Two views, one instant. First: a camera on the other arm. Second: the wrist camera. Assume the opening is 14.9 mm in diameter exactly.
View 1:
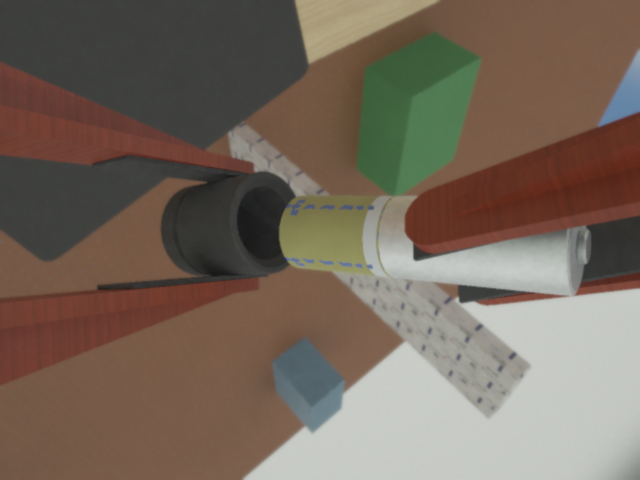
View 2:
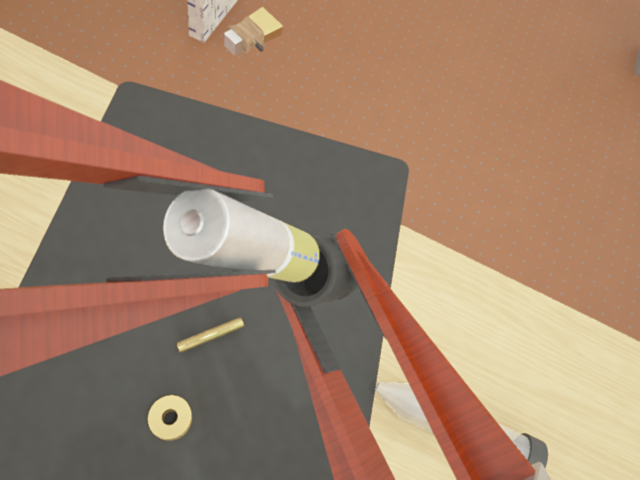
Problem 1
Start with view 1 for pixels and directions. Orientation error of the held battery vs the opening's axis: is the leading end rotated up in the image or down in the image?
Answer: up

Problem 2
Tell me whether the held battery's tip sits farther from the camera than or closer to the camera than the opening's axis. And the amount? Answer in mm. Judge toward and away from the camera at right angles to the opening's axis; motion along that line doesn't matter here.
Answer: farther, 3.3 mm

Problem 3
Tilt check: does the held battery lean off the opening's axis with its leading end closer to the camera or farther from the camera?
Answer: closer

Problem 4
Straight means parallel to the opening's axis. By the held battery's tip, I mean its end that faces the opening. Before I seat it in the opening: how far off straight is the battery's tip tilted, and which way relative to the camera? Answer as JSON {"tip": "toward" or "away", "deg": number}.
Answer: {"tip": "toward", "deg": 4}
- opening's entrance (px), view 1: x=270, y=222
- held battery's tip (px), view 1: x=300, y=231
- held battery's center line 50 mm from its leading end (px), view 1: x=578, y=246
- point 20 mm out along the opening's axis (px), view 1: x=351, y=212
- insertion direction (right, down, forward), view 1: [-0.77, 0.06, 0.64]
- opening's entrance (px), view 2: x=302, y=270
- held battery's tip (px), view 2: x=295, y=256
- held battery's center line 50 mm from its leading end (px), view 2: x=194, y=223
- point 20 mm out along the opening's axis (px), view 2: x=268, y=272
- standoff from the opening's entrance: 4.8 mm
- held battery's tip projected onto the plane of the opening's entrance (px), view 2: x=302, y=256
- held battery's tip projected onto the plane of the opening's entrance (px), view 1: x=283, y=233

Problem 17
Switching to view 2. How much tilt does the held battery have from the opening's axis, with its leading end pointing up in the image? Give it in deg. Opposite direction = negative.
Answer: -7

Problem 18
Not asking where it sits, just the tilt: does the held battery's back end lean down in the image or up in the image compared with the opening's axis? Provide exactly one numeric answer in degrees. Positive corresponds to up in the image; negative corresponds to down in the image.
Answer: 7

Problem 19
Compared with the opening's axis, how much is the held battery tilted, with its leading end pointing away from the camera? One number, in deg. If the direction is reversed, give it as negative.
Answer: 4

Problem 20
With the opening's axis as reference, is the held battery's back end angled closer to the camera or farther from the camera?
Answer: closer

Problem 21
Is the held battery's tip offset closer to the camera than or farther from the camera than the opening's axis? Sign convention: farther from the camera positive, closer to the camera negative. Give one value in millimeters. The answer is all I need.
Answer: -0.2
